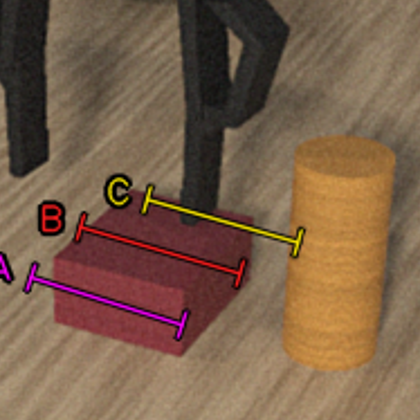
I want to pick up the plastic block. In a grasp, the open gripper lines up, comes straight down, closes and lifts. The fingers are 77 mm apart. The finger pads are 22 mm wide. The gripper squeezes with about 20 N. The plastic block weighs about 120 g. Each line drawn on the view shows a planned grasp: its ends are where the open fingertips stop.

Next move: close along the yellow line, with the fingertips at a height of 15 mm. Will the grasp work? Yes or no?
No
